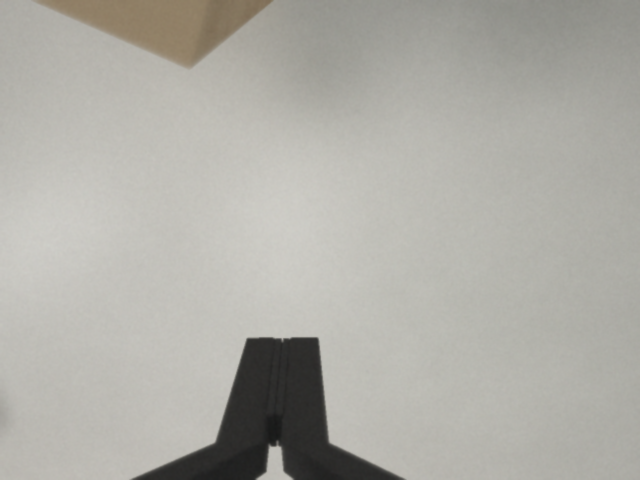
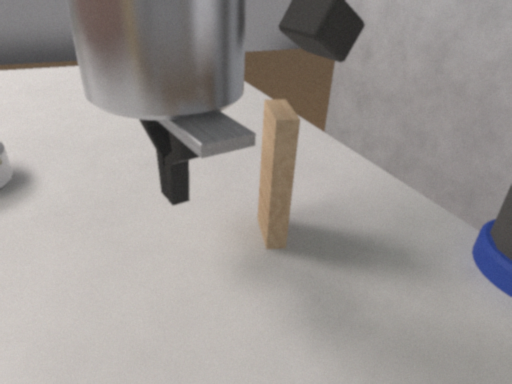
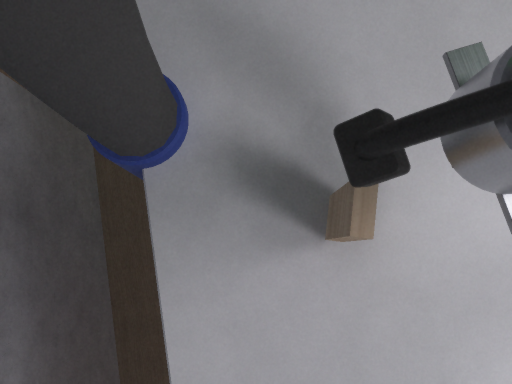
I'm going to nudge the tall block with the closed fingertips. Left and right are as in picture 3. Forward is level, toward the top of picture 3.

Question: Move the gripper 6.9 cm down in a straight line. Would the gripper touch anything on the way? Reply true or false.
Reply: true
